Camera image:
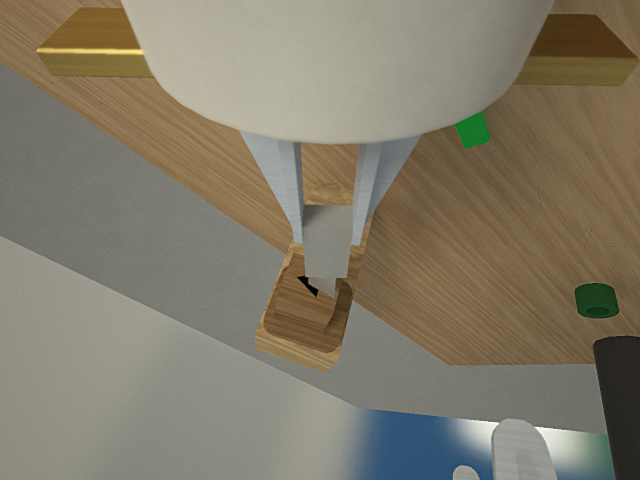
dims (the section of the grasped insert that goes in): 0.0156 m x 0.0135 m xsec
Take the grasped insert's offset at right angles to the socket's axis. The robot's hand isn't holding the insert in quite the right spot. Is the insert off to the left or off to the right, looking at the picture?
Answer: It's off to the right.
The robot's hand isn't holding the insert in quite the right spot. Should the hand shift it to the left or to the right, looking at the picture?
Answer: It should shift it to the left.
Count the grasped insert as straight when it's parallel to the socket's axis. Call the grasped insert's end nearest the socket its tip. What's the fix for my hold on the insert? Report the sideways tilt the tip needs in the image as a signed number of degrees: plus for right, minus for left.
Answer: -10°
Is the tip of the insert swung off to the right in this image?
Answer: Yes.
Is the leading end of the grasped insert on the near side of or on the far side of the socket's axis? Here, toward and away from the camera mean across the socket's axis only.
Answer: near side
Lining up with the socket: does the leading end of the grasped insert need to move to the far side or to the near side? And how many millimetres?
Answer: 5 mm to the far side
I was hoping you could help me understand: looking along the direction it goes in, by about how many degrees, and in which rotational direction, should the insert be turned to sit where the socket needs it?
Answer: 13° clockwise
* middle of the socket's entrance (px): x=312, y=282
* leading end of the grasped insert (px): x=325, y=284
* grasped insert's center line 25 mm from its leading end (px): x=326, y=260
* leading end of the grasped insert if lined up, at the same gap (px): x=315, y=272
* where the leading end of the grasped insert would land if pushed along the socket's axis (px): x=321, y=294
